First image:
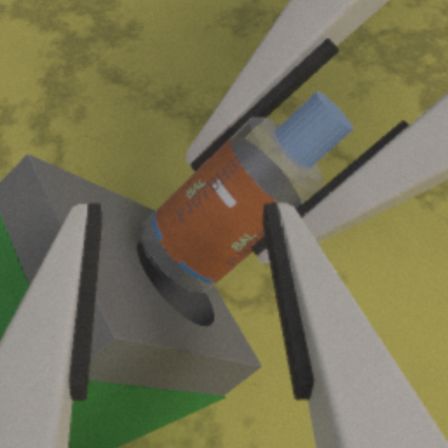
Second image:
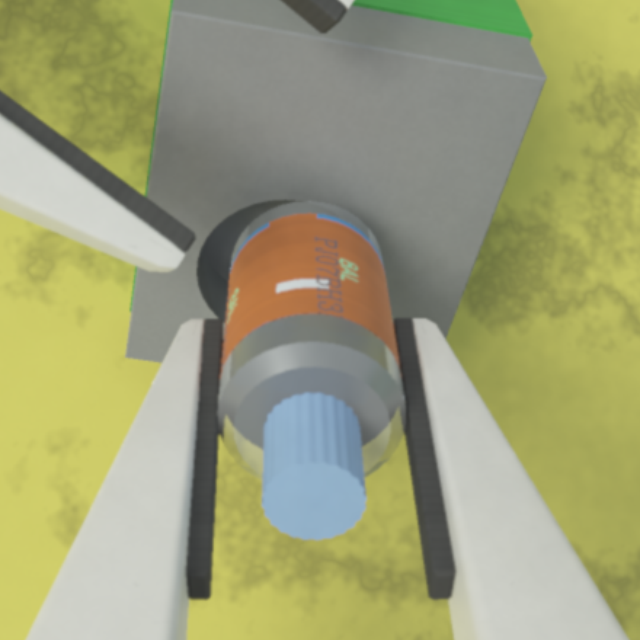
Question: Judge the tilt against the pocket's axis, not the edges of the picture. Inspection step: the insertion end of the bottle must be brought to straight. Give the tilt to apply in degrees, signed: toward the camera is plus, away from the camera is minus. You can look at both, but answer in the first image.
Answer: 6°
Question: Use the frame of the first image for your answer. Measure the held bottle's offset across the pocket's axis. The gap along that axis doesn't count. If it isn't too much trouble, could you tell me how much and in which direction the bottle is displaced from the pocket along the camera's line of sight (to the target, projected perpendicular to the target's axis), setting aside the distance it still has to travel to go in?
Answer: 3.4 mm toward the camera
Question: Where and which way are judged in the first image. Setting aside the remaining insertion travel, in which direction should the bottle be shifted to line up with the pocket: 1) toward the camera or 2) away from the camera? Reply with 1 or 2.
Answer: 2
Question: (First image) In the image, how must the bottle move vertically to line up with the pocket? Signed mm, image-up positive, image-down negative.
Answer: -4.7 mm
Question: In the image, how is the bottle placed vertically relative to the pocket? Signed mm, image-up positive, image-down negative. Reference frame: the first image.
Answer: +4.7 mm
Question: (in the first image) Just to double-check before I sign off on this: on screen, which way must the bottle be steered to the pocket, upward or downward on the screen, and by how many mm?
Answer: Downward, 4.7 mm
